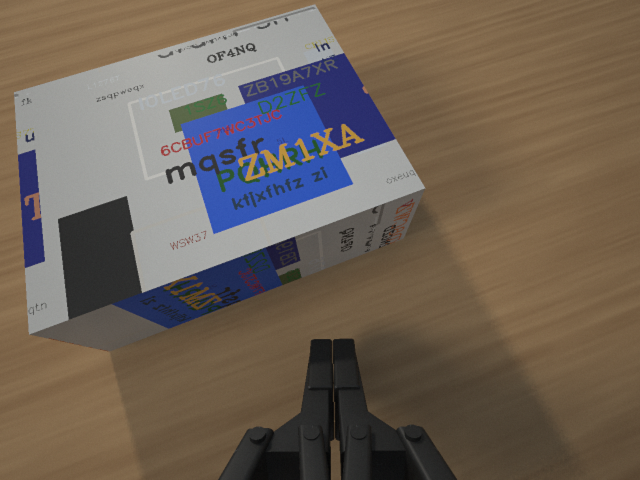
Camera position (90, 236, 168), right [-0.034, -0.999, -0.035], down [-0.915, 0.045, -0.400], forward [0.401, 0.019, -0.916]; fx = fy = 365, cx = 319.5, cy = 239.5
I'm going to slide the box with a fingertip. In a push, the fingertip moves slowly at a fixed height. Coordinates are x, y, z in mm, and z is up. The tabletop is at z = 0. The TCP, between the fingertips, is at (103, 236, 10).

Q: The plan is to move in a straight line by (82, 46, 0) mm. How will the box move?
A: It slides along with almost no turn.

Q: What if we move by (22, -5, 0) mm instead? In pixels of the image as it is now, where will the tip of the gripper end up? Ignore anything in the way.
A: (343, 310)
